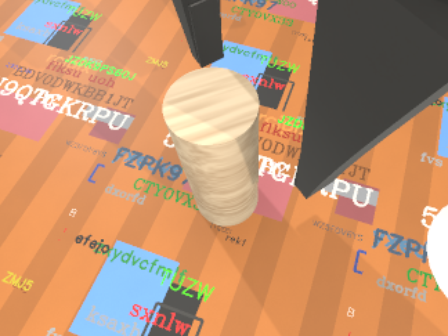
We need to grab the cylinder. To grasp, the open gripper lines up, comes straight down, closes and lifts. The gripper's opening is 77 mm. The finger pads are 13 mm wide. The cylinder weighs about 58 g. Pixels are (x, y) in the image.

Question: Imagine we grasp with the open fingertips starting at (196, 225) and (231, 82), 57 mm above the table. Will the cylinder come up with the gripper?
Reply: Yes.
